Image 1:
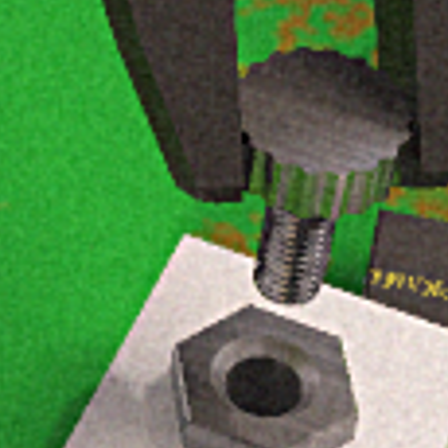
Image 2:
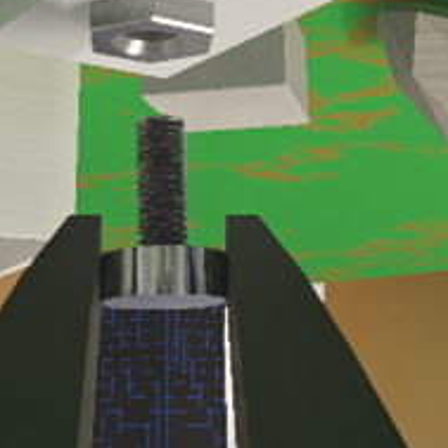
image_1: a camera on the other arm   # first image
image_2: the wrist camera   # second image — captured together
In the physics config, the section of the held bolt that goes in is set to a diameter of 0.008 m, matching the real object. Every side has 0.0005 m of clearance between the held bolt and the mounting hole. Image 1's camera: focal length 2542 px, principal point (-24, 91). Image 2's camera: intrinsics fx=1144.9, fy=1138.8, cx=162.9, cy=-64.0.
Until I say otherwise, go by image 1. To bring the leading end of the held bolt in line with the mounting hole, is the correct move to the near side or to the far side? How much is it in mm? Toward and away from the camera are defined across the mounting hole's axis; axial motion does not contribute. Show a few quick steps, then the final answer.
Image 1: tip at (287, 282), mounting hole at (265, 376)
Image 2: tip at (160, 120), mounting hole at (151, 43)
Let g be the gap along the axis, d the offset away from image 1's camera, and s the offset to the right in image 1
s ≈ 0.7 mm
In image 1 it looks 10.9 mm out along the axis: 0.64 g + 0.77 d = 10.9
In image 2 it looks 12.2 mm out along the axis: 0.95 g - 0.31 d + 0.1 s = 12.2
Solving: g = 13.7 mm, d = 2.8 mm
Answer: 2.8 mm to the near side
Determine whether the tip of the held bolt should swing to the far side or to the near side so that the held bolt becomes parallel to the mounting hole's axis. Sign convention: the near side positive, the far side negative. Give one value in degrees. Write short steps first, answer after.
If it were straight, the held bolt would be seen about 42° from end-on
It's seen about 42° from end-on
Its back end leans 42 - 42 = 0°
Answer: 0
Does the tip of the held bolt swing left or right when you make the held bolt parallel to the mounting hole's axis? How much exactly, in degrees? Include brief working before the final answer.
Tip at (287, 282)
20 mm back along its center line: (312, 158)
If it were straight, that would be at (308, 158)
The difference has a component of 3.4 px right
At about 9.44 px/mm, that's 3.4 / 9.44 = 0.4 mm
Its back end leans asin(0.4 / 20) = 1° that way, so its tip points left
Answer: 1° right
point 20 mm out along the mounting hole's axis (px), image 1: (284, 261)
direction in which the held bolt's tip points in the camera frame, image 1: [-0.05, 0.71, 0.70]
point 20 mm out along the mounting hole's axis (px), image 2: (150, 164)
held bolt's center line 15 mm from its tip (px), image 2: (162, 217)
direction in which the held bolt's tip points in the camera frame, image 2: [-0.02, -0.91, 0.41]
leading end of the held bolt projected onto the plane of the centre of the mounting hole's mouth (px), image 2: (160, 38)
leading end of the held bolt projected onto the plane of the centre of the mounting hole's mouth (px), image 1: (274, 359)
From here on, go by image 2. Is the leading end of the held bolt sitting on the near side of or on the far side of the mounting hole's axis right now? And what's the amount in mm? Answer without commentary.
2.4 mm to the near side
